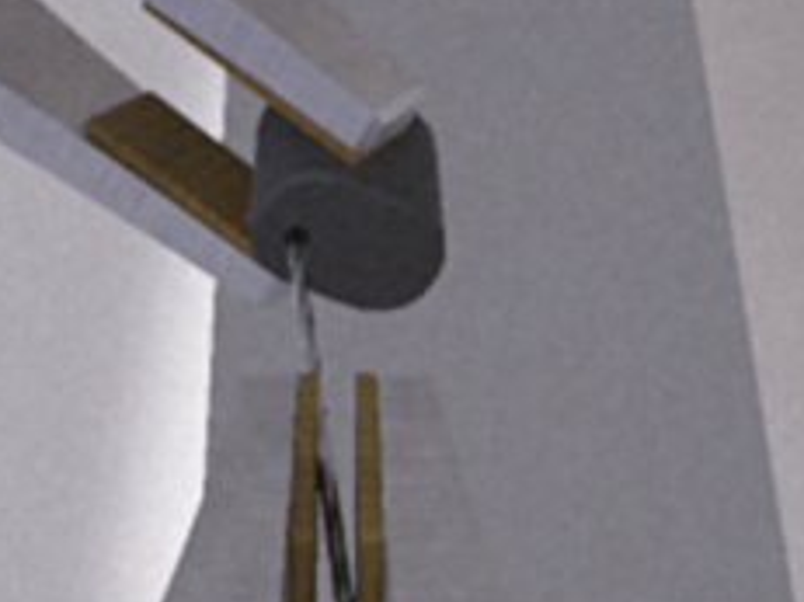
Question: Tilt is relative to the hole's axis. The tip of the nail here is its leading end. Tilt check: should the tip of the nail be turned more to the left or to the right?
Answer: right
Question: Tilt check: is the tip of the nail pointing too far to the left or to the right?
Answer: left
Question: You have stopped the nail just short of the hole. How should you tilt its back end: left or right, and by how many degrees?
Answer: Left, 6°
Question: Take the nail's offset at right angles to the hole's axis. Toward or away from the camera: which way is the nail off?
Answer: Toward the camera
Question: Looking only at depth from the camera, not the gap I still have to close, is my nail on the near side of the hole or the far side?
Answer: It's on the near side.
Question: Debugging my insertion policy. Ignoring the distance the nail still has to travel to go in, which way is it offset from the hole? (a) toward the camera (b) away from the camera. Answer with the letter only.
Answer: a
